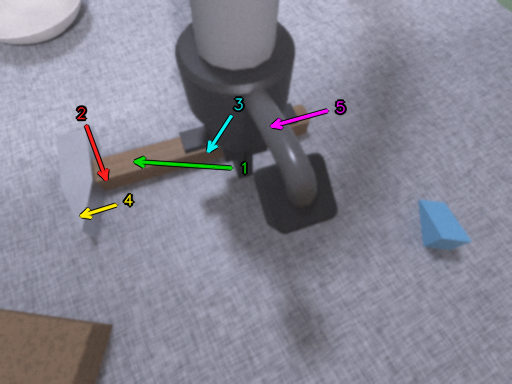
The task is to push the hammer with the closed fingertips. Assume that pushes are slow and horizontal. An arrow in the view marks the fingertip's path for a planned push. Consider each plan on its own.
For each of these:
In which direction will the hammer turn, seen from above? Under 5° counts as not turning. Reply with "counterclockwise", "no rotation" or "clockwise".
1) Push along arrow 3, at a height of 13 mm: clockwise
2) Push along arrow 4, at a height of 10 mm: clockwise
